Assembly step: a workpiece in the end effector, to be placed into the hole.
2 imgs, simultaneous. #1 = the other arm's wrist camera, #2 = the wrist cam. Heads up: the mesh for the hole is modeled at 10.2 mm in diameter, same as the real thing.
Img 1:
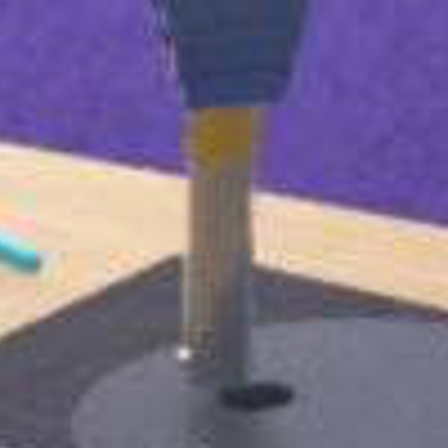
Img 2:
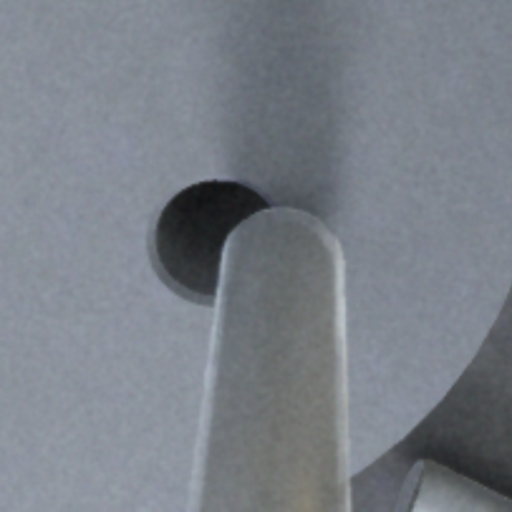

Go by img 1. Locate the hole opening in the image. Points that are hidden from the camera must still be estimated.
(256, 395)

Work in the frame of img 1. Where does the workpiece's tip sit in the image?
(217, 381)

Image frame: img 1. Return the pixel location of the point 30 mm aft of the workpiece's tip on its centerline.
(221, 161)

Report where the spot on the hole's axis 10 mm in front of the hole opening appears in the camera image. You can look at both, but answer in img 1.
(254, 327)

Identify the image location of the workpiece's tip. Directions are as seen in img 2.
(283, 254)

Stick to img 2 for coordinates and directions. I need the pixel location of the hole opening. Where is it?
(217, 242)

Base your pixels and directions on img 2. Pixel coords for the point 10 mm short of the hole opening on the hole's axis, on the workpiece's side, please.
(213, 306)

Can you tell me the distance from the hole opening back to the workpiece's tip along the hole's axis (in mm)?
2.7 mm

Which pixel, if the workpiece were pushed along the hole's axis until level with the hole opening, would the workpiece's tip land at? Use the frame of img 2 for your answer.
(282, 239)

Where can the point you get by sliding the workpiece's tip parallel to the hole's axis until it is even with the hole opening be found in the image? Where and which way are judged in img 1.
(218, 399)

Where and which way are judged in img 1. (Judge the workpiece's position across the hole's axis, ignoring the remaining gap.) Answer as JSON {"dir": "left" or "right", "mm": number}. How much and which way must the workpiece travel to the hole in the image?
{"dir": "right", "mm": 5.2}

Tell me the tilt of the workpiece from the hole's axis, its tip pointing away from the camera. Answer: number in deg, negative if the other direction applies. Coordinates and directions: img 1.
-7.7

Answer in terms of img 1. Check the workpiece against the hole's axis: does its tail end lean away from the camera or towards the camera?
away

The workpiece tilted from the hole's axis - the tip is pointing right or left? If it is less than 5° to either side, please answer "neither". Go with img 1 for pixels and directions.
neither

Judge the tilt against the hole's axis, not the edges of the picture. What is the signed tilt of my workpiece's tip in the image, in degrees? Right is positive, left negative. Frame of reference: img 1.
-2.4°

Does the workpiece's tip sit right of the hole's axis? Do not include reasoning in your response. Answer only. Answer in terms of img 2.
yes
